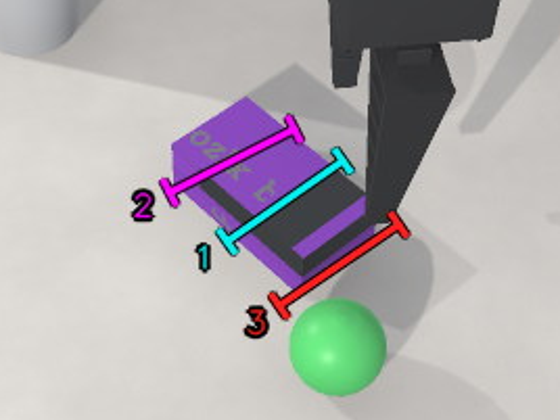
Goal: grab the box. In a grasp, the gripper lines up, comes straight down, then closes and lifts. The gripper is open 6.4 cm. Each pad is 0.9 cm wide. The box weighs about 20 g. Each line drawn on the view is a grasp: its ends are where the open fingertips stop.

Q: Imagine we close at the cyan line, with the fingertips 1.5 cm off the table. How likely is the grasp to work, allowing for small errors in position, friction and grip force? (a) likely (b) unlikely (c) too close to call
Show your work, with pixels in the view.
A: Open fingertips: [227, 241] and [342, 160]
Way in: clear.
The fingers overlap it by 1.1 cm from their tips.
Width at the pads: 4.0 cm
Once gripped, the pads press on it head-on.
Weight: about 20 g
Center of mass: [272, 193], 0.8 cm horizontally from the middle of where it's gripped
The pads can hold that.
Answer: a
